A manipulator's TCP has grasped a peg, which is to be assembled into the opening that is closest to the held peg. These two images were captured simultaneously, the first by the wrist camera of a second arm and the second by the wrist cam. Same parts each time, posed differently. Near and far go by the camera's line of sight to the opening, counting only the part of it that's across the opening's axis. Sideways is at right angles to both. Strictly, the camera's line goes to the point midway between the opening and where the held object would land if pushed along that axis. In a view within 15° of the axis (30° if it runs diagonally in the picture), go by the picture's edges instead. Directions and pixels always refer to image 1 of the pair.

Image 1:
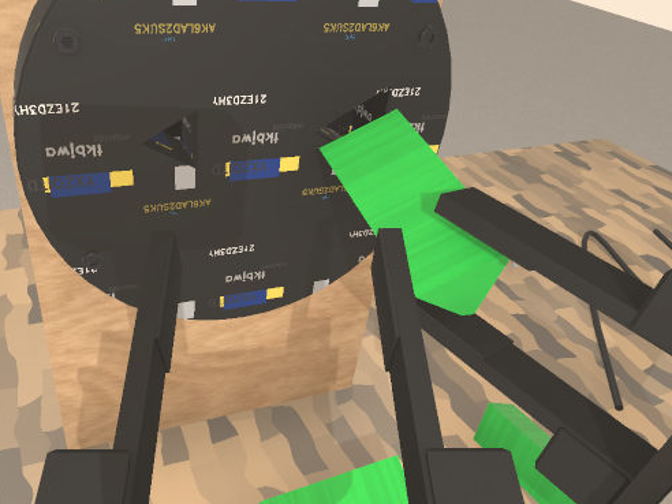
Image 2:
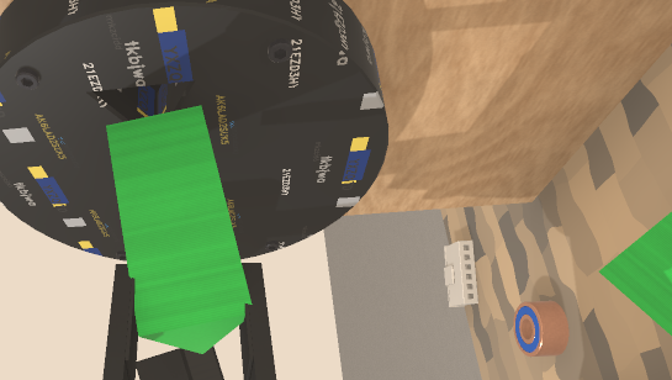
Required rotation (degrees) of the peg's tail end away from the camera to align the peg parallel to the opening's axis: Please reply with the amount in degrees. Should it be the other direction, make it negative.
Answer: -7
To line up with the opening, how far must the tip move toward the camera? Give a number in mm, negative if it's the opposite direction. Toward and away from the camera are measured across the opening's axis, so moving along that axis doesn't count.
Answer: -1
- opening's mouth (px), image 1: (362, 128)

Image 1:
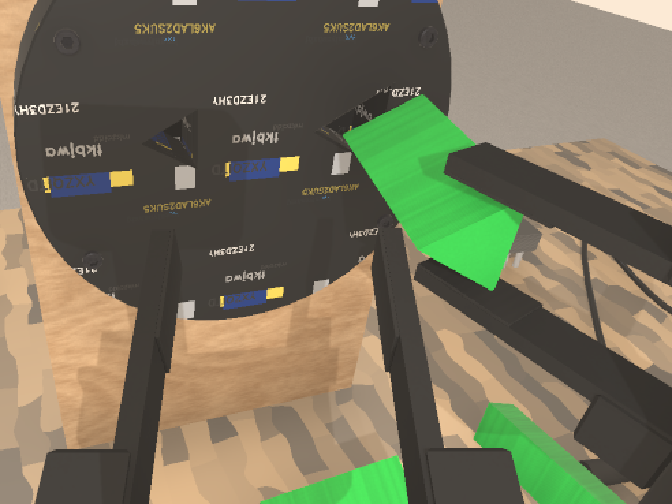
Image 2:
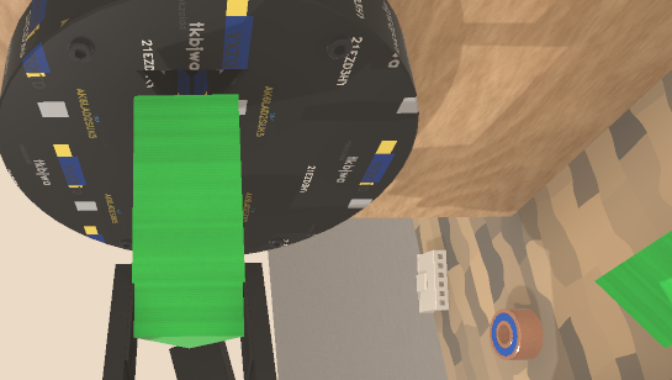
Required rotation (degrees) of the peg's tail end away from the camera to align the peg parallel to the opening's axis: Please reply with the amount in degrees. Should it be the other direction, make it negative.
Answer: 8
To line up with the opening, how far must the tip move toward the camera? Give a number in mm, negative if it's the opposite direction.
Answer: 2
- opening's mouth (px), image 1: (362, 128)

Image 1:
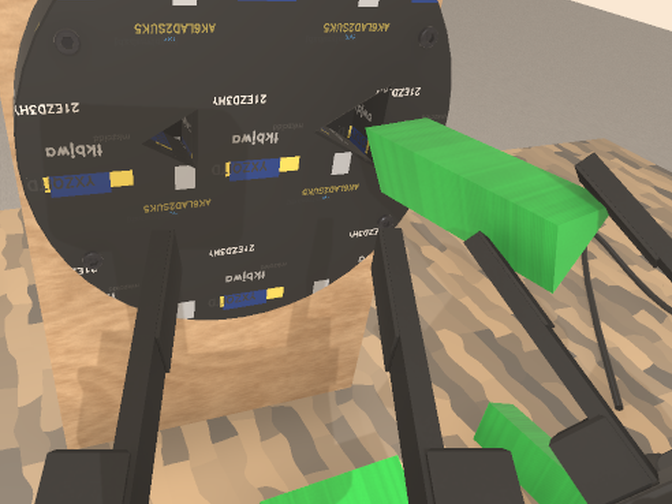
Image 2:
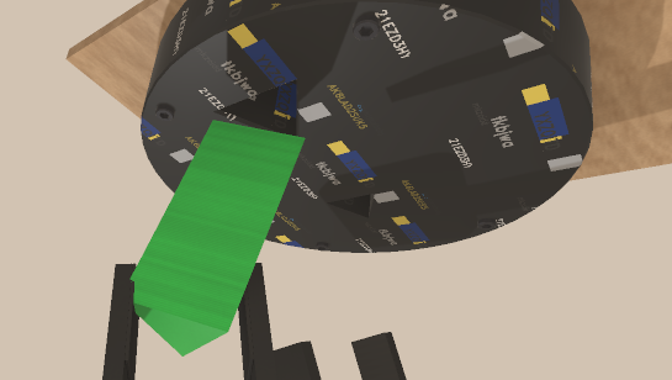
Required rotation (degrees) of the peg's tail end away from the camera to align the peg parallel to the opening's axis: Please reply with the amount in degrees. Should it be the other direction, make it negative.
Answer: -12
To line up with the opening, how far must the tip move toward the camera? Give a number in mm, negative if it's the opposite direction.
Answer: 2
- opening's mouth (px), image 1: (362, 128)
